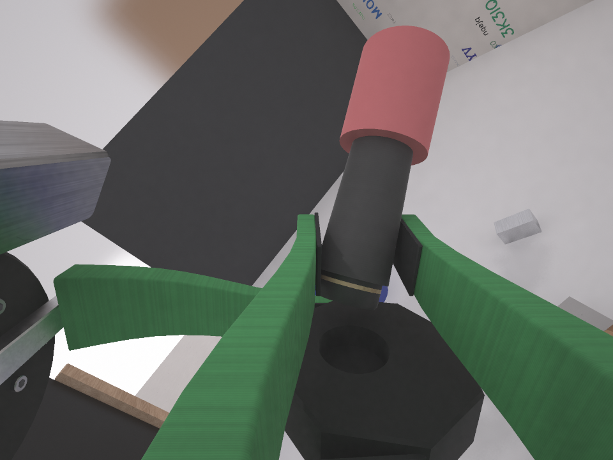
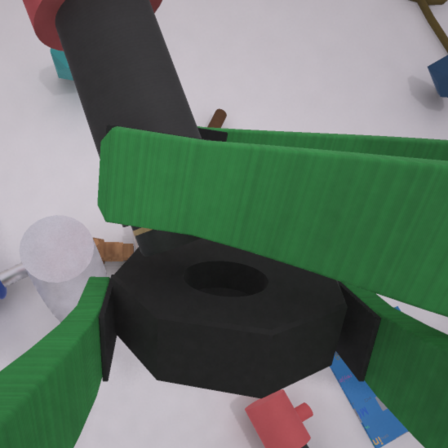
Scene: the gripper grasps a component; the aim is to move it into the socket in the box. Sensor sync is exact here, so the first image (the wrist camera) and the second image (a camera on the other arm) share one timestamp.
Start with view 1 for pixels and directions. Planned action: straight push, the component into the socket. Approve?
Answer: Not yet. Tilt the component's rear end 10.4° to the left and 25.3° nearer to the camera, pivoting on its tip. Shift the component 3.2 mm to the right and 9.9 mm nearer to the camera. Then slide it straight in.
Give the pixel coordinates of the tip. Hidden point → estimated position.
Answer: [345, 300]
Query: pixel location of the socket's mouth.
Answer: [353, 346]
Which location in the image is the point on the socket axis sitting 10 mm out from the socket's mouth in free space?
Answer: [355, 316]
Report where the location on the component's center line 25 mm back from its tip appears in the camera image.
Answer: [364, 223]
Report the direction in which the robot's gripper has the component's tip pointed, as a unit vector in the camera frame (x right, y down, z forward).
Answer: [-0.25, 0.96, -0.08]
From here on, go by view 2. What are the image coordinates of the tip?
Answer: [183, 242]
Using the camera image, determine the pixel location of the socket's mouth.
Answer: [225, 277]
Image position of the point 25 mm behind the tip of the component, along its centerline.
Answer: [144, 131]
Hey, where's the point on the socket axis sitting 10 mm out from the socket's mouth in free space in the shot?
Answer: [229, 236]
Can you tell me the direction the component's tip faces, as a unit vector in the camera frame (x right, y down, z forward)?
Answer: [0.34, 0.92, 0.17]
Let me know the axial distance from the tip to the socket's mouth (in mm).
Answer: 8.8
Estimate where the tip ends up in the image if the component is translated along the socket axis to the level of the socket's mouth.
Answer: [181, 277]
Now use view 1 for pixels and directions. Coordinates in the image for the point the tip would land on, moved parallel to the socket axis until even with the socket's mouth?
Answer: [344, 324]
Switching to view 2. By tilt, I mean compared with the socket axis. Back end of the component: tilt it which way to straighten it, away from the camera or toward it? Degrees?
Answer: Toward the camera, 14.6°
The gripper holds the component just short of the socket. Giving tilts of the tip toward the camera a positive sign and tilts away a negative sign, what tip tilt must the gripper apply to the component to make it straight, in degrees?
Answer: -14.6°
